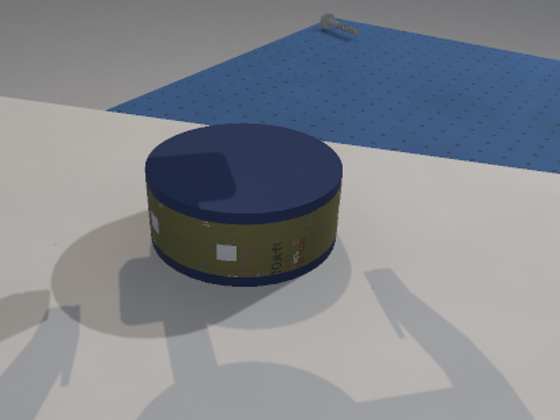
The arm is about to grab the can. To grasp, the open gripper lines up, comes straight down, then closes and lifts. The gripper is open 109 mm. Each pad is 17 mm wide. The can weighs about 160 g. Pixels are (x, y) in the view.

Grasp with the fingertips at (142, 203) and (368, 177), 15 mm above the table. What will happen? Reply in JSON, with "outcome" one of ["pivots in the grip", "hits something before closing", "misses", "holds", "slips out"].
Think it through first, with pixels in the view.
Way in: clear.
The fingers overlap it by 20 mm from their tips.
Width at the pads: 84 mm
Once gripped, the pads press on it head-on.
Weight: about 160 g
Center of mass: (244, 197), 9 mm horizontally from the middle of where it's gripped
The pads can hold that.
Answer: {"outcome": "holds"}
